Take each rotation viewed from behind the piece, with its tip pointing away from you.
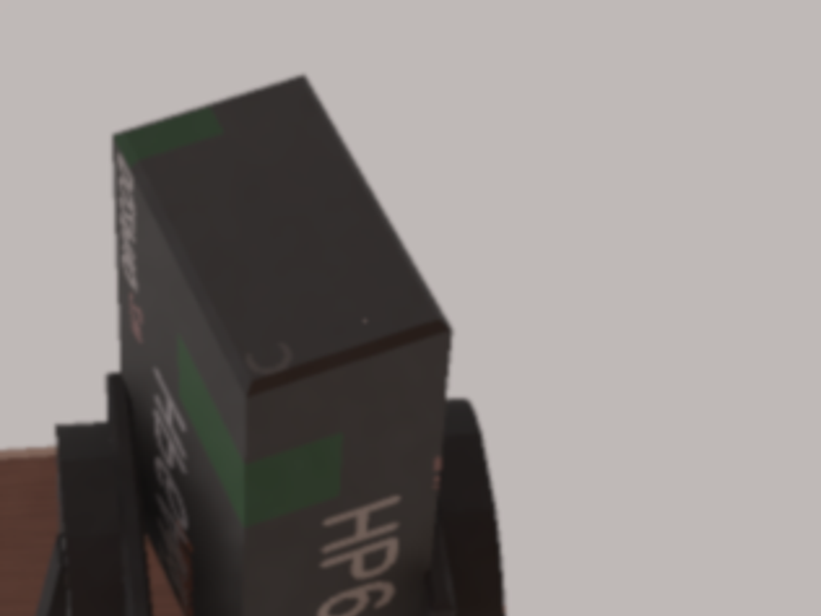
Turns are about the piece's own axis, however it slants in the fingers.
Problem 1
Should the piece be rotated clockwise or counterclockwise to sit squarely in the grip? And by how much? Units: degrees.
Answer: Counterclockwise, 17°

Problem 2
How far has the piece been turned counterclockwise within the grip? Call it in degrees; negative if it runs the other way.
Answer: -17
